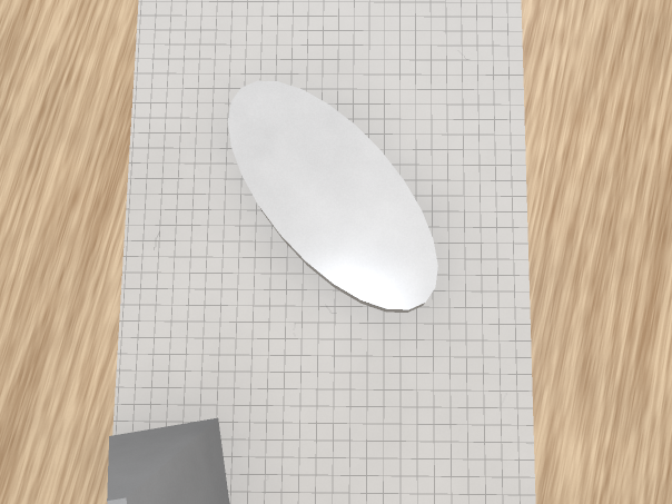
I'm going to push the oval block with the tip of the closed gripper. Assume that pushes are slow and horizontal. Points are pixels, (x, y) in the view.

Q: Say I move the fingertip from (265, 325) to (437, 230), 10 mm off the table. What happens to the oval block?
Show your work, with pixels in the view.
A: In the view, it goes mostly right.
The center of mass is at (331, 196).
The push's line passes below the center of mass.
Pushing right, below the center of mass, turns it counterclockwise.
Answer: It slides, and turns counterclockwise by about 40° (seen from above).
